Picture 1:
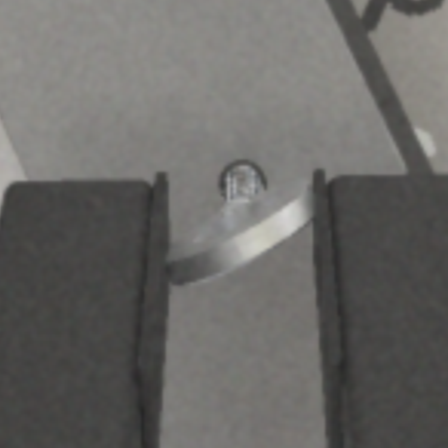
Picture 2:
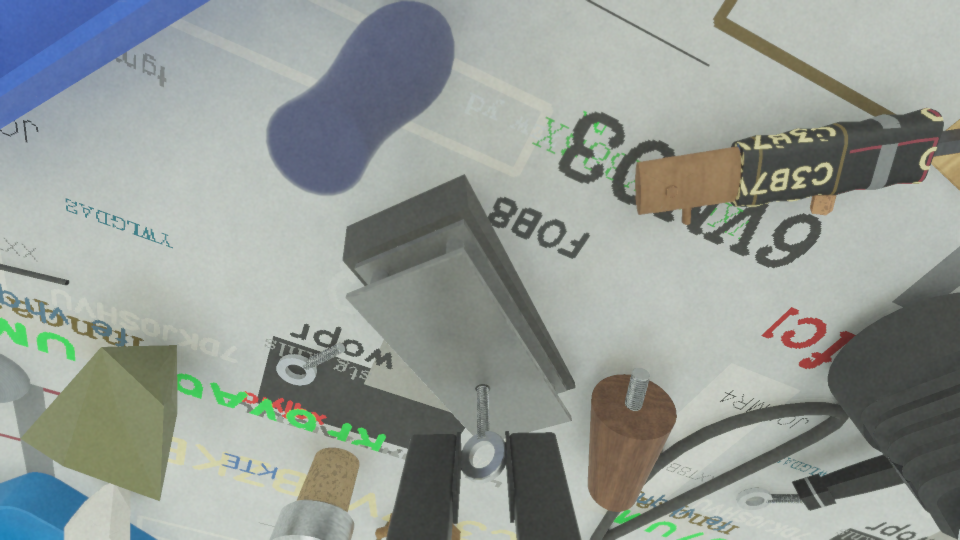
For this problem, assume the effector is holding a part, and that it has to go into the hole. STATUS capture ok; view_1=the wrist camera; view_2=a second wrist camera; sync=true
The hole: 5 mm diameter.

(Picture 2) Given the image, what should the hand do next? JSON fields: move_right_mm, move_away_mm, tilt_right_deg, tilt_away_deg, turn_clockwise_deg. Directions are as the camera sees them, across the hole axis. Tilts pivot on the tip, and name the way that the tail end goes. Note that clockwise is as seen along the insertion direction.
{"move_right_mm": 0.0, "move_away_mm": 0.0, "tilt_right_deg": 0, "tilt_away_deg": 0, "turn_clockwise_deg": 0}
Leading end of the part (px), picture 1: (242, 185)
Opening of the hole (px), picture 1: (242, 184)
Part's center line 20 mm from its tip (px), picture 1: (241, 225)
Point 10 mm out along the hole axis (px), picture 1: (241, 203)
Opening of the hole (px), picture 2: (482, 388)
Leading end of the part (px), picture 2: (482, 389)
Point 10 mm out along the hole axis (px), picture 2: (483, 415)
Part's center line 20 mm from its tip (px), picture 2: (483, 445)
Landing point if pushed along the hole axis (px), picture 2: (482, 388)
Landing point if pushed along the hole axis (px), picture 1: (242, 184)

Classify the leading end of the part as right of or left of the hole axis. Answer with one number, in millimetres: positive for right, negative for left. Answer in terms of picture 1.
0.0

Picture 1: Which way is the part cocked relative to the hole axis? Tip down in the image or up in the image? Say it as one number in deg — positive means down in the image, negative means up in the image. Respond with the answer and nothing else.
0

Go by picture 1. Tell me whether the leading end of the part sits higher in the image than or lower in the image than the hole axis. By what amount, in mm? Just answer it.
0.0 mm

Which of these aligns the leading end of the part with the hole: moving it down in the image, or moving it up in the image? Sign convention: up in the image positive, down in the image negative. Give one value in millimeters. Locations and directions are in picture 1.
0.0
